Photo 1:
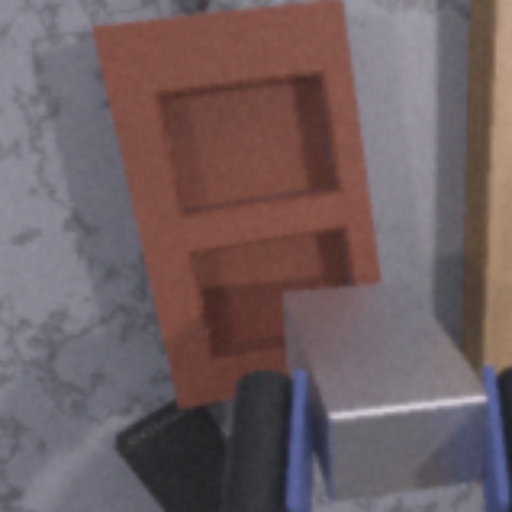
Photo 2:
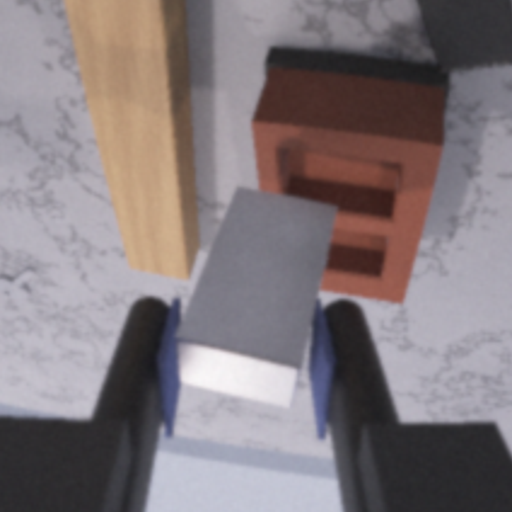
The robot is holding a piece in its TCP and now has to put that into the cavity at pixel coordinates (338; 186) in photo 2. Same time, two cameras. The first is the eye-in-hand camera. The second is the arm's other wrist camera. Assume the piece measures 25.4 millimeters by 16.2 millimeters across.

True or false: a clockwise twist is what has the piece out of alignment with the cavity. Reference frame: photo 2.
True

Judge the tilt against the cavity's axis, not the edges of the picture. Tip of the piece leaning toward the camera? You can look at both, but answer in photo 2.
No

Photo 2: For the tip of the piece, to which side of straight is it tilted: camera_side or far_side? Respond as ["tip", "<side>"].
["tip", "far_side"]

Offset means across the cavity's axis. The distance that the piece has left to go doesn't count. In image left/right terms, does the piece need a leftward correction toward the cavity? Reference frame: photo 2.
No

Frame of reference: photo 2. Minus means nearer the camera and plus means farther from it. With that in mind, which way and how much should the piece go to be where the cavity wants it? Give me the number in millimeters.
+2.4 mm

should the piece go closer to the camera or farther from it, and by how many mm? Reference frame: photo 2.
farther from the camera, 2.4 mm
